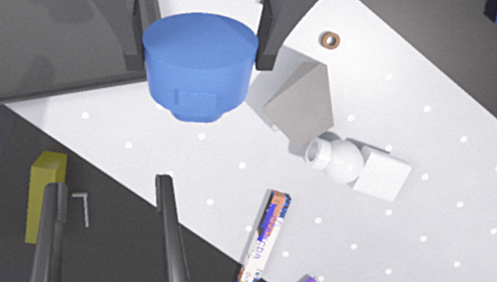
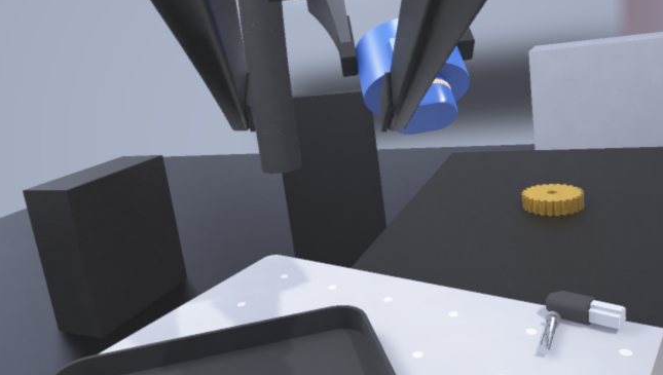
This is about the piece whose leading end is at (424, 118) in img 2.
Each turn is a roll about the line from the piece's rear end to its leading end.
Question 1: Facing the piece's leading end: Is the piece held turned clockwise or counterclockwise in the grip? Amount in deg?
4° counterclockwise
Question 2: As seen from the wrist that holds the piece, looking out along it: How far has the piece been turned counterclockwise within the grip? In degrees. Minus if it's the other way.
-4
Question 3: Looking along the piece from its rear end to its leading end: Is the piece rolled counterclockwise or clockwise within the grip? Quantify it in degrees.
4° clockwise
